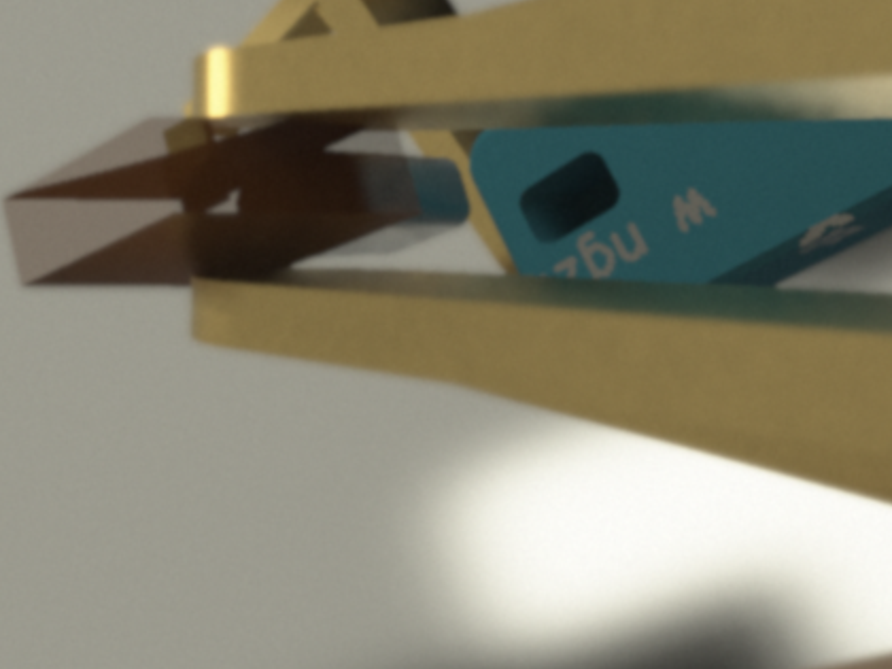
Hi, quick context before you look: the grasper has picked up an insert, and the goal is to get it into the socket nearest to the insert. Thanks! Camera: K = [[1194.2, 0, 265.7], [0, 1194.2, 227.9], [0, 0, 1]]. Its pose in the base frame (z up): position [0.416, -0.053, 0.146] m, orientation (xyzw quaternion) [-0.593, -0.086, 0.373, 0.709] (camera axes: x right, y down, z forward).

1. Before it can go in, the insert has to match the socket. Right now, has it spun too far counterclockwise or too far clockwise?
clockwise
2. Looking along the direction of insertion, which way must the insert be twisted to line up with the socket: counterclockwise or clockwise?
counterclockwise
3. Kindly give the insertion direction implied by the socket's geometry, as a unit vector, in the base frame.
[0.02, 1.00, 0.03]
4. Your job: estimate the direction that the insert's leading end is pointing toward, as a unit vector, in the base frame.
[0.02, 1.00, 0.03]
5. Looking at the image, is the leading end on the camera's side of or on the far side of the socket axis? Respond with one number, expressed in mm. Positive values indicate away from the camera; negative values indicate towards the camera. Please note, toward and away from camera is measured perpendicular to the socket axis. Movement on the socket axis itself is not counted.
+1.8
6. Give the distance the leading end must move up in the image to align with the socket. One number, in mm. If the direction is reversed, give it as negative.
+1.0
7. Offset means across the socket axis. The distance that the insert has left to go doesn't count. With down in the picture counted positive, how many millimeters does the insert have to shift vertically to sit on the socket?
-1.0 mm
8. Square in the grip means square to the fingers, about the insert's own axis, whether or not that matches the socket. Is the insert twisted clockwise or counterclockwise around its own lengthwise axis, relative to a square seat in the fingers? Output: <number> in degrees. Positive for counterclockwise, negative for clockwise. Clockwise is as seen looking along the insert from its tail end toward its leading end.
+20
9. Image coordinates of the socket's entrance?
(568, 198)
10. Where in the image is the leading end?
(418, 206)
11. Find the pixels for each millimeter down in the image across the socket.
9.1
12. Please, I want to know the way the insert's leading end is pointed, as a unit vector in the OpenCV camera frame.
[0.64, -0.01, 0.77]
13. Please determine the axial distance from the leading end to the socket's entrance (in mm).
27.7 mm
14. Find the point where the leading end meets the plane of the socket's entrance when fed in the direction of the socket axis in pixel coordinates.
(552, 207)
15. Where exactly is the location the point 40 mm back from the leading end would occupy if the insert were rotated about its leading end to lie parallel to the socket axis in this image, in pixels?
(98, 205)
